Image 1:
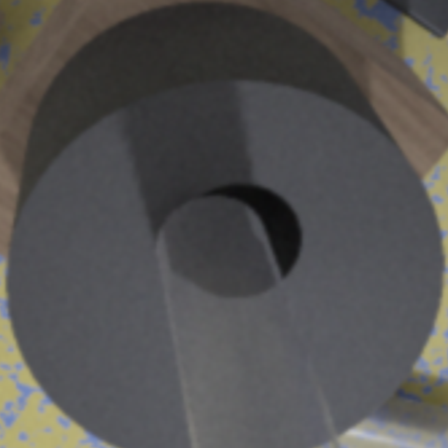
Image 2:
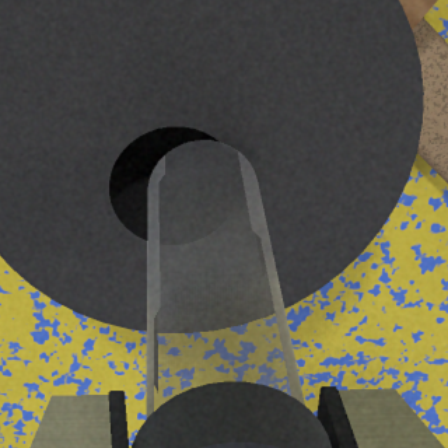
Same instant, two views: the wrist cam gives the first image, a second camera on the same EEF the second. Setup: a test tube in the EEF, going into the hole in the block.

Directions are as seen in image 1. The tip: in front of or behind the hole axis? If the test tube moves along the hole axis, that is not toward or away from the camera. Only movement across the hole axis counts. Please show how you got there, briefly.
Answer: Image 1: tip at [210, 242], hole at [238, 242]
Image 2: tip at [202, 190], hole at [173, 187]
Let g be the gap along the axis, d the offset away from image 1's camera, and s the offset to the right in image 1
s ≈ -5.1 mm
In image 1 it looks -1.1 mm out along the axis: 0.44 g + 0.9 d + 0.02 s = -1.1
In image 2 it looks 1.3 mm out along the axis: 0.42 g - 0.9 d + 0.06 s = 1.3
Solving: g = 0.7 mm, d = -1.5 mm
Answer: in front
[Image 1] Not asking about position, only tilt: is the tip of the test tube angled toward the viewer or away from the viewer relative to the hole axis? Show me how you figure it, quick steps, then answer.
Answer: If it were straight, the test tube would be seen about 26° from end-on
It's seen about 29° from end-on
Its back end leans 29 - 26 = 3° away from the viewer, so its tip points toward the viewer
Answer: toward
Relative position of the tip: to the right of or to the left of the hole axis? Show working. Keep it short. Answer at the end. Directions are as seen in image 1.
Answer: Tip at [210, 242], hole at [238, 242]
Gap along the axis ≈ 0.7 mm
Pushed straight in, it lands at [210, 241]
Its miss has a component of 27.4 px to the left
Scale that way ≈ 5.36 px/mm
Offset = 27.4 / 5.36 = 5.1 mm
Answer: left
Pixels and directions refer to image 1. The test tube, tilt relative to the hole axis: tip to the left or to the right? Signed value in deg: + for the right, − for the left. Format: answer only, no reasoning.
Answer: -2
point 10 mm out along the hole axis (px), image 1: [244, 265]
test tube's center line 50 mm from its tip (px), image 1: [252, 398]
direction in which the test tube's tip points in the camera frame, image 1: [-0.09, -0.61, 0.78]
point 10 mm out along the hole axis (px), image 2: [176, 211]
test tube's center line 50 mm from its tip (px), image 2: [215, 320]
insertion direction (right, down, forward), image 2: [0.01, -0.53, 0.85]
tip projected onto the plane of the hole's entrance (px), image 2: [202, 189]
